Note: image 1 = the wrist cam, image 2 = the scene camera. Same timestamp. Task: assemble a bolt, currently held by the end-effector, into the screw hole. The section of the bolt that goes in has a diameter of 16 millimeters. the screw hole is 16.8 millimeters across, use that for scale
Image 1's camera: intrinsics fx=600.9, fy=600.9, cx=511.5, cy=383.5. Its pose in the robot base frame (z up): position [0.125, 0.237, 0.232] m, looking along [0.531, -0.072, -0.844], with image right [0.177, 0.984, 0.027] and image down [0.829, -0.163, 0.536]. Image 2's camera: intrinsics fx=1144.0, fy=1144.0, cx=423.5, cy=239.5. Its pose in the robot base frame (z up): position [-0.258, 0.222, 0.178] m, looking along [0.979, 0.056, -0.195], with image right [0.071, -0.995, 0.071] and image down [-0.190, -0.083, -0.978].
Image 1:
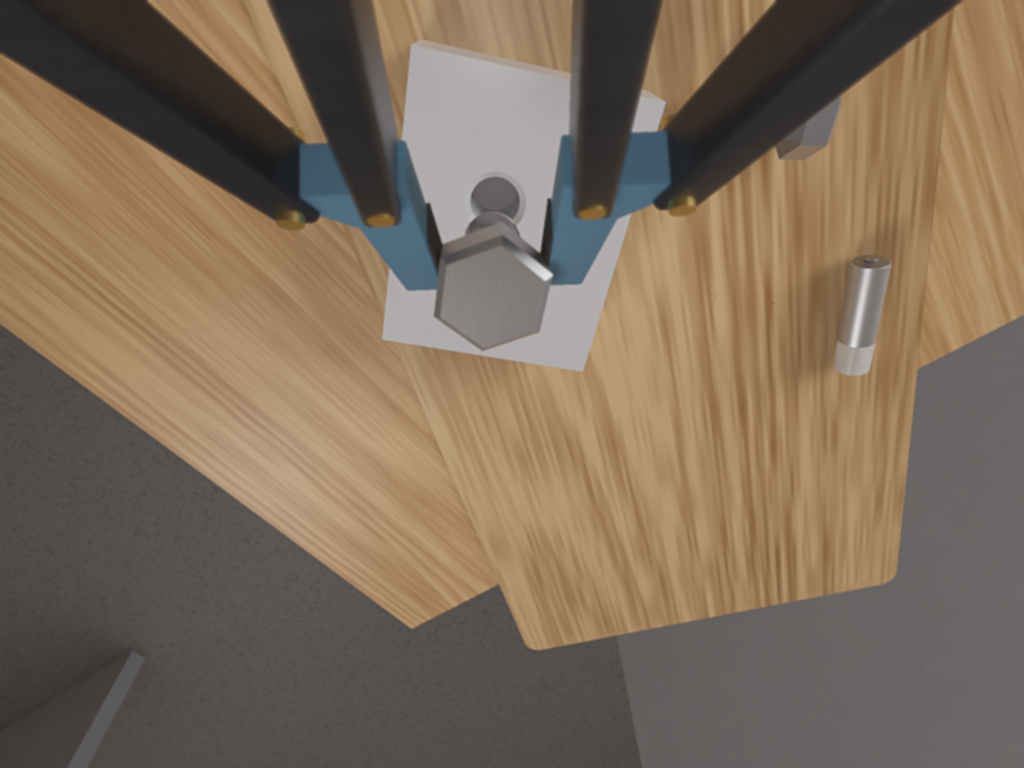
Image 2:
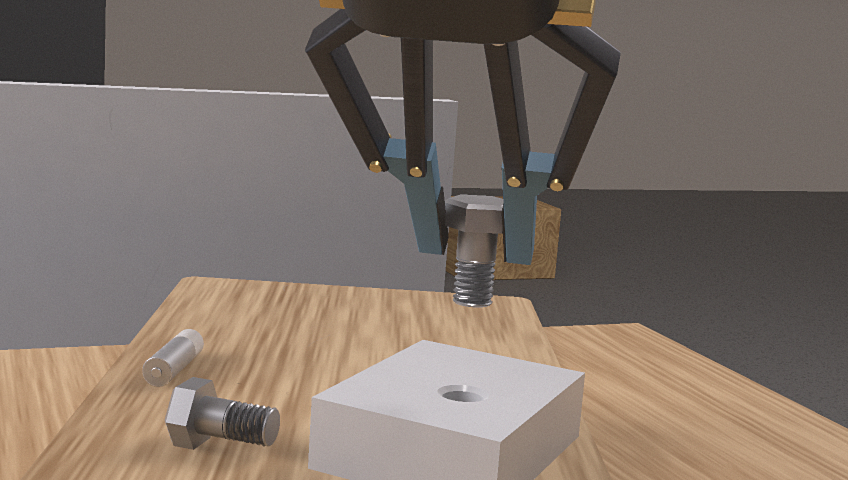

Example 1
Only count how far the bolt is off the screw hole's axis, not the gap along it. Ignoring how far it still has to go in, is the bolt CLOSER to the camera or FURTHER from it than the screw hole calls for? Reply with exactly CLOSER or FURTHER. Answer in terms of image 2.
CLOSER
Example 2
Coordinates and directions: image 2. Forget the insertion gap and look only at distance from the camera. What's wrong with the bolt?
Too close to the camera.
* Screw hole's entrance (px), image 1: (495, 203)
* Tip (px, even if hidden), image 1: (492, 238)
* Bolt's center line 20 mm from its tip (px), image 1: (492, 264)
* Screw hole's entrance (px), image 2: (463, 393)
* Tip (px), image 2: (472, 302)
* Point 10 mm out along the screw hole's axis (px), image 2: (465, 369)
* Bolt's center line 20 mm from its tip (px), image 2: (476, 253)
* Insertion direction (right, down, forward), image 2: [-0.07, 0.98, 0.20]
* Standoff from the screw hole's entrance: 38.0 mm
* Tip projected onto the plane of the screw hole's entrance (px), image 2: (464, 394)
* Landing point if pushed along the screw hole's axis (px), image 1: (492, 200)
